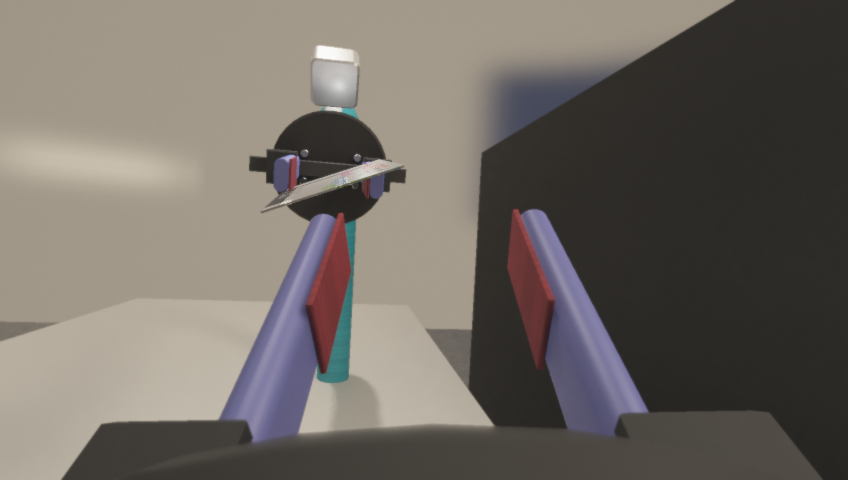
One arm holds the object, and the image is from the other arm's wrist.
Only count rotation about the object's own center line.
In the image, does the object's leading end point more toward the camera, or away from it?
Toward

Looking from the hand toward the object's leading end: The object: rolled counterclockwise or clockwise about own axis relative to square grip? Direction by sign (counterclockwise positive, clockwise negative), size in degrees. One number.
-22
